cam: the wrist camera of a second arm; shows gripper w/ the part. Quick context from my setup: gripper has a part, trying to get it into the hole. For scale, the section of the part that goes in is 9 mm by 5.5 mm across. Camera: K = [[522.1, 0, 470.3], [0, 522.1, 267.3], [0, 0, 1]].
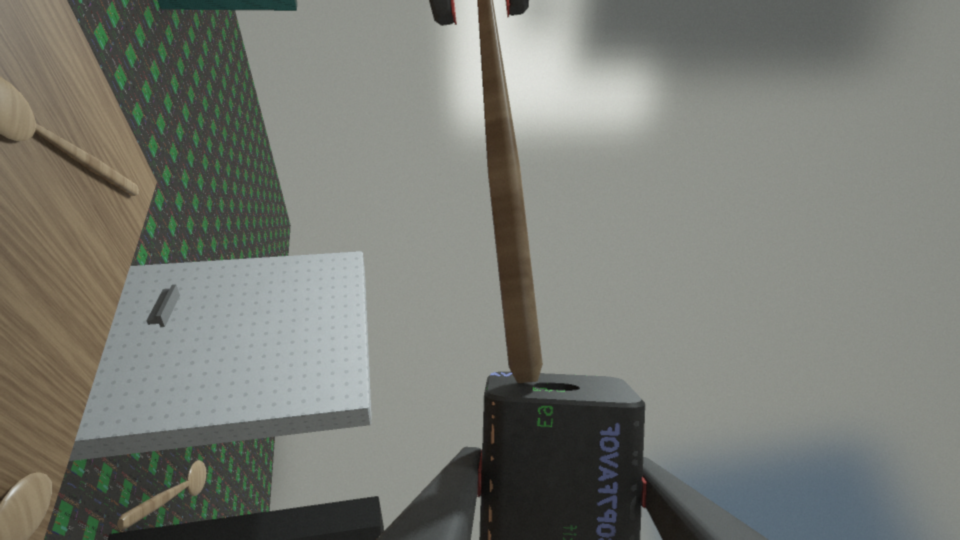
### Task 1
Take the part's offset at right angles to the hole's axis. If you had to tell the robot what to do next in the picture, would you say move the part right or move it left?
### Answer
I'd say move it right.
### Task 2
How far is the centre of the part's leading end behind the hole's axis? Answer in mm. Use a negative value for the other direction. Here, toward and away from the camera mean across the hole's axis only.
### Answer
0
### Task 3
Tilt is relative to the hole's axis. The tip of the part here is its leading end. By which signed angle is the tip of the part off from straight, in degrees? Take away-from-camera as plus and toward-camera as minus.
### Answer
-7°
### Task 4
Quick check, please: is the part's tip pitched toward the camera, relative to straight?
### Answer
Yes
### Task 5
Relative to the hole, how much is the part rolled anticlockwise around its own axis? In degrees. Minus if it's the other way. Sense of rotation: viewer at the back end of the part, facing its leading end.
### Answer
-26
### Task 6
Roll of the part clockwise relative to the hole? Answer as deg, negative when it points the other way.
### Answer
26
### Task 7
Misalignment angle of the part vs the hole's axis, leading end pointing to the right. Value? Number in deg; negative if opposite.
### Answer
9
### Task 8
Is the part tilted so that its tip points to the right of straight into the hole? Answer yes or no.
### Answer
yes
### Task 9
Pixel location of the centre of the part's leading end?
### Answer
[527, 381]
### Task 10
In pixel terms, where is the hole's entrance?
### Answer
[556, 386]
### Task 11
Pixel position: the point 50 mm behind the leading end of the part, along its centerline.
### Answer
[505, 188]
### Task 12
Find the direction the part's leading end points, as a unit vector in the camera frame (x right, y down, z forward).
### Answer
[0.10, 0.99, -0.12]
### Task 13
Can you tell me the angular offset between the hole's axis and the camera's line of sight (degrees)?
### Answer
77°
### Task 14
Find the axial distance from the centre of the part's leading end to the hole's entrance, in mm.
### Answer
1 mm
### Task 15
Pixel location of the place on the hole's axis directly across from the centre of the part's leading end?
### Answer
[557, 383]
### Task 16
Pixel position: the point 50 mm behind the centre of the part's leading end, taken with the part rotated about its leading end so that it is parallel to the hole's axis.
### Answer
[533, 182]
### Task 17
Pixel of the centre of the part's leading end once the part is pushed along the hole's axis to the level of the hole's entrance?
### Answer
[527, 384]
